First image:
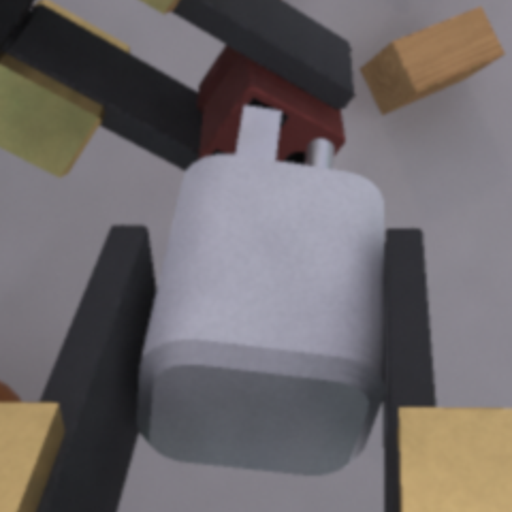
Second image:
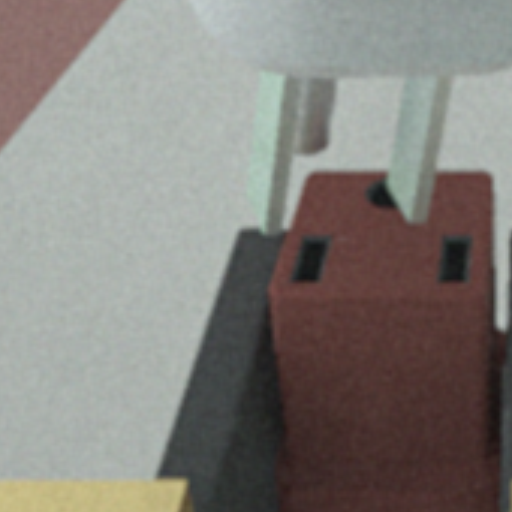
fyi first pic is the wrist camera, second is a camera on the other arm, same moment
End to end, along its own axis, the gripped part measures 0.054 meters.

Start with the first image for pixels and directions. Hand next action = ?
Tilt the gripped part's rear end 6° to the right and 10° nearer to the camera, pivoting on its tip. Turn it 25° clockwise, as seen from its rear end. Move the gripped part 2.7 mm to the left and 5.2 mm further from the camera. Then push it straight in.
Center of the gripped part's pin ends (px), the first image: x=287, y=142
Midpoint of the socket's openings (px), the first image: x=272, y=150
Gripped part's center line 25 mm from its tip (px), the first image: x=275, y=251
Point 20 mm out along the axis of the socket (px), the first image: x=274, y=217
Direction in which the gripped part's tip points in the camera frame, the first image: [0.01, -0.66, 0.75]
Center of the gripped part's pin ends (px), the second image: x=319, y=179
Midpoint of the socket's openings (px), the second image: x=389, y=226
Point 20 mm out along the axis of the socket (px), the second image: x=376, y=27
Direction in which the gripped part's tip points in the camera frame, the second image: [-0.20, 0.88, 0.44]
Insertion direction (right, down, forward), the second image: [0.00, 0.89, 0.46]
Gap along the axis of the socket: 5.5 mm
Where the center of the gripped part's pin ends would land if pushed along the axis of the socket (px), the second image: x=324, y=230
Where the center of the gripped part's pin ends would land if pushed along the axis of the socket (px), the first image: x=286, y=125
